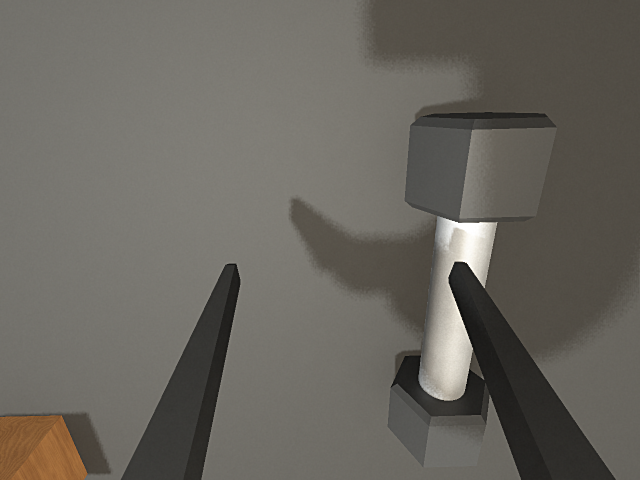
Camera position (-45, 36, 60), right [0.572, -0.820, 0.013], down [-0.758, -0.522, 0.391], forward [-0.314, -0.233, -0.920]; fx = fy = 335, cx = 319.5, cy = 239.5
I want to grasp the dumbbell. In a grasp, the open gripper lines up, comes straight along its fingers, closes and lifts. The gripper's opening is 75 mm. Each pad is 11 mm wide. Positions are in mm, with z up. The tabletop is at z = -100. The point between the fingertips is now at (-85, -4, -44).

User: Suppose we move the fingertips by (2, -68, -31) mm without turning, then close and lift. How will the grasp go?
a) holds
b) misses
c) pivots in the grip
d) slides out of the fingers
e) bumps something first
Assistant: a
